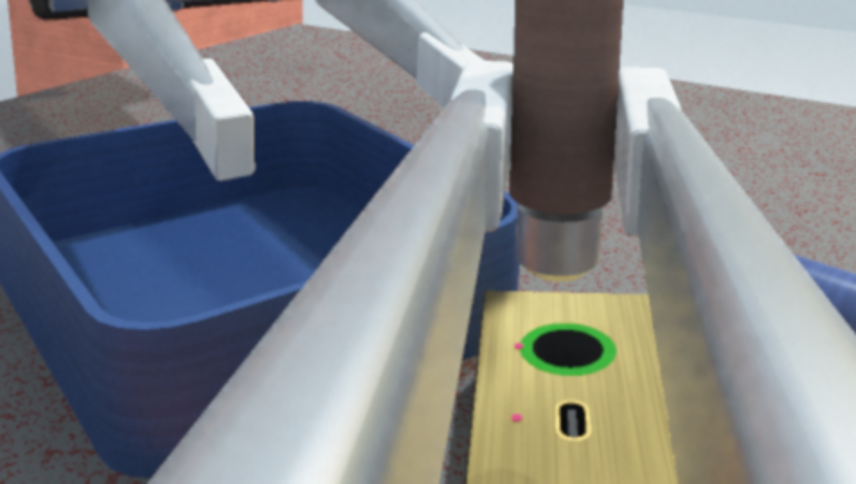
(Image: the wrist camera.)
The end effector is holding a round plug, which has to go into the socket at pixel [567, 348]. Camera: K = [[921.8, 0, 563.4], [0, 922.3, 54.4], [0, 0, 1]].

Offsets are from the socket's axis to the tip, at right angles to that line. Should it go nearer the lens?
No
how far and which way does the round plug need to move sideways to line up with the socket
2.8 mm right
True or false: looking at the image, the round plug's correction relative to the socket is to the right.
True
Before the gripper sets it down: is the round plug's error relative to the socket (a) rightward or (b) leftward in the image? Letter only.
b
